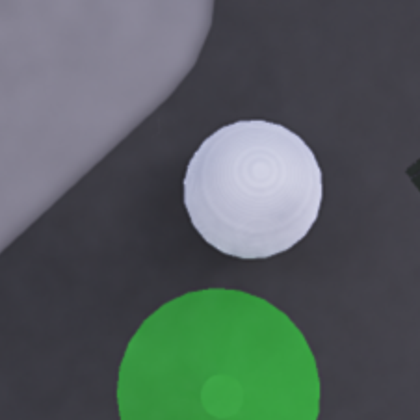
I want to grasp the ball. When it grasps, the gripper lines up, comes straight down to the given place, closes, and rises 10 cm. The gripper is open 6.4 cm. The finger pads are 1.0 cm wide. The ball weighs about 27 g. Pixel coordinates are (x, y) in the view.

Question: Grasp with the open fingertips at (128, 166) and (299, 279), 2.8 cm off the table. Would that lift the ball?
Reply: No.
